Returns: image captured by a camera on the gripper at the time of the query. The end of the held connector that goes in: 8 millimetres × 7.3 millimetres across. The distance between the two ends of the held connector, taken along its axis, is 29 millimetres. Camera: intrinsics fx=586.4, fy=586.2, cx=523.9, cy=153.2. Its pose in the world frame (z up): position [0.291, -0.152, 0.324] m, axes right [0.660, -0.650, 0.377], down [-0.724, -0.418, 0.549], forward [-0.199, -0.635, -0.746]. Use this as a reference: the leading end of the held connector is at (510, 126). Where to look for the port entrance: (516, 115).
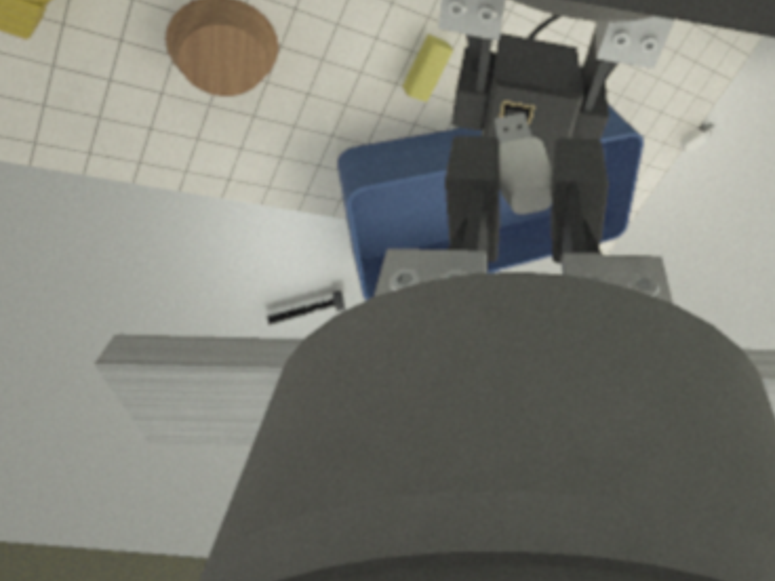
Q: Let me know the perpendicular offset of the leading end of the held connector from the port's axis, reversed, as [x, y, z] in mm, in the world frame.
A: [-6.2, -7.3, 0.3]
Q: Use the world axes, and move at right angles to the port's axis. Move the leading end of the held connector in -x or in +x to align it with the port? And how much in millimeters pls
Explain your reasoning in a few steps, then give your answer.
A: Move right ≈ 1.3 mm, along [0.61, -0.69, 0.39]
Move away from the camera ≈ 9.5 mm, along [-0.74, -0.67, -0.02]
x: 1.3 × 0.61 + 9.5 × -0.74 = -6.2 mm
=> -x, 6.2 mm
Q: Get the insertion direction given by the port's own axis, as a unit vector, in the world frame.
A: [0.28, -0.28, -0.92]
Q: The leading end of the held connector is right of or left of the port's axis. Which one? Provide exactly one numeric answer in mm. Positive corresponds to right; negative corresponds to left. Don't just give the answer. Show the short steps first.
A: Tip at (510, 126), port at (516, 115)
Gap along the axis ≈ 20.3 mm
Pushed straight in, it lands at (513, 88)
Its miss has a component of 4.4 px left
Scale that way ≈ 3.34 px/mm
Offset = 4.4 / 3.34 = 1.3 mm
=> -1.3
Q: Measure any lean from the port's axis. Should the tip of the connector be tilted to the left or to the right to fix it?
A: The tip should be tilted to the right.
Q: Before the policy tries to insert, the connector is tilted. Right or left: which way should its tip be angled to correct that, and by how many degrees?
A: Right, 12 degrees
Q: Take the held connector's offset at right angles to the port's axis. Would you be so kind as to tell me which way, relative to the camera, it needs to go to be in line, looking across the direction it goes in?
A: Away from the camera
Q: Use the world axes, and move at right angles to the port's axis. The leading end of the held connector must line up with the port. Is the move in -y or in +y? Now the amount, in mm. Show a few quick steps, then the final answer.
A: Move right ≈ 1.3 mm, along [0.61, -0.69, 0.39]
Move away from the camera ≈ 9.5 mm, along [-0.74, -0.67, -0.02]
y: 1.3 × -0.69 + 9.5 × -0.67 = -7.3 mm
=> -y, 7.3 mm
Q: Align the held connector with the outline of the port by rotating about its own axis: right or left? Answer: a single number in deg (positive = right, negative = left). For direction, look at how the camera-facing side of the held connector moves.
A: +17
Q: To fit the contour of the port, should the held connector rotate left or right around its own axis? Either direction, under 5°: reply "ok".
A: right
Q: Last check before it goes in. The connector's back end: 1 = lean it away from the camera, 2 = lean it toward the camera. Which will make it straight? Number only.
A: 2
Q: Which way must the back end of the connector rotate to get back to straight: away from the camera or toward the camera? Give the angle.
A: Toward the camera, 2°
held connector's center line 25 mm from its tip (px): (528, 189)
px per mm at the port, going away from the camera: 2.8
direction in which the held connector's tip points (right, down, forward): [-0.18, -0.62, 0.76]
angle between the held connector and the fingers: 12°
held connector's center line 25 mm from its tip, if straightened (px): (507, 185)
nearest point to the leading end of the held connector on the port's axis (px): (514, 155)
